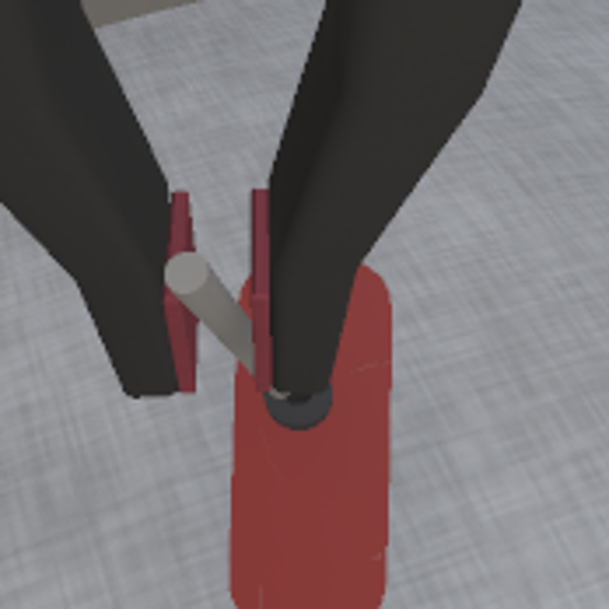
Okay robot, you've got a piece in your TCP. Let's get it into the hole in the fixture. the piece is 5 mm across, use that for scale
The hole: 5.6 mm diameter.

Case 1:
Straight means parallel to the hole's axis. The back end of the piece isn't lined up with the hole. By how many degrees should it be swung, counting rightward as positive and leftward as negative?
+7°

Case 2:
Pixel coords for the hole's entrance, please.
(297, 391)

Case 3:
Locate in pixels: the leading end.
(280, 384)

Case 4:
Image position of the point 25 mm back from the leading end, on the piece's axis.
(250, 348)

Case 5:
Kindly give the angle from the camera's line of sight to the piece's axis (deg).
16 degrees

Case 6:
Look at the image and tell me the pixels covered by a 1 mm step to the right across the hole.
5.4

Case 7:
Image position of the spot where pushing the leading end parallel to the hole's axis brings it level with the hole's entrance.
(283, 395)

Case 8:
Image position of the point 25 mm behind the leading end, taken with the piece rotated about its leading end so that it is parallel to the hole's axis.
(270, 347)

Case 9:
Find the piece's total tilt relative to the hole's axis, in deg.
7 degrees
